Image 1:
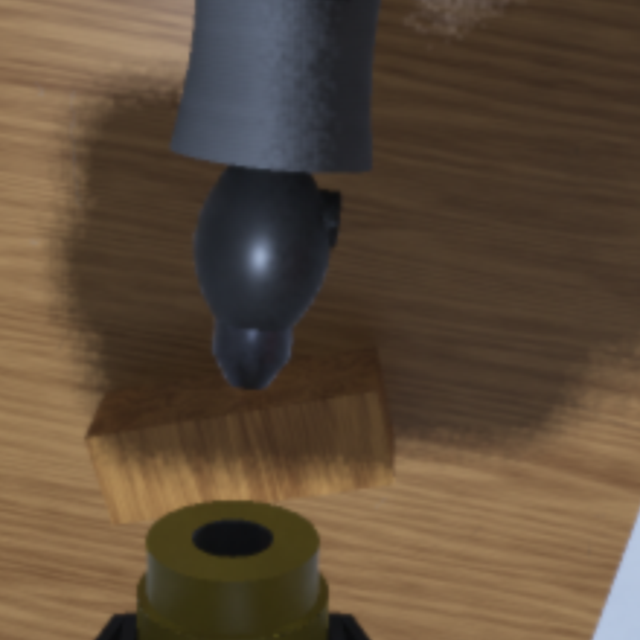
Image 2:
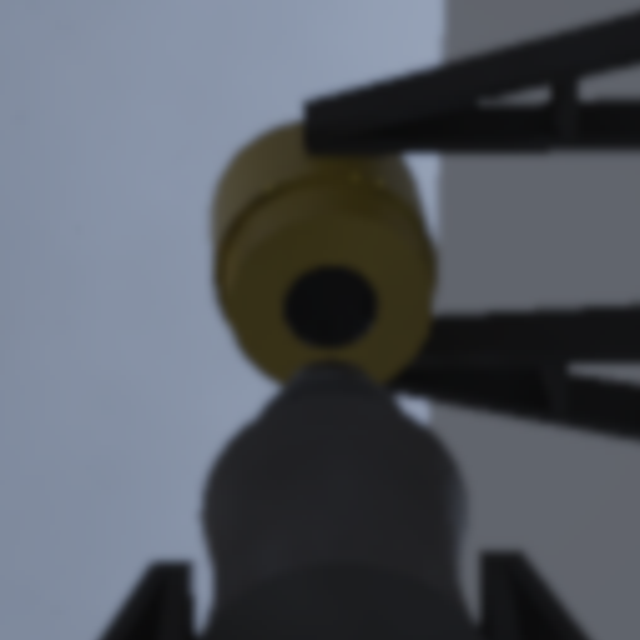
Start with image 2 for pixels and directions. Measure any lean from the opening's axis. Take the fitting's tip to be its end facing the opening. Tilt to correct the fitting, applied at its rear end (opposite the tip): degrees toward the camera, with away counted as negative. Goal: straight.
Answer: -6°
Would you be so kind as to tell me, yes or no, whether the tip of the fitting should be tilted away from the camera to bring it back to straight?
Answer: No
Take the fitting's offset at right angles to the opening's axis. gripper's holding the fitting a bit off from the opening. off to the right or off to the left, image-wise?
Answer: to the left
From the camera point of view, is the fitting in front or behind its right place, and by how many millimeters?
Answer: In front, 2.0 mm
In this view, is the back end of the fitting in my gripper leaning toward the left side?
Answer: Yes
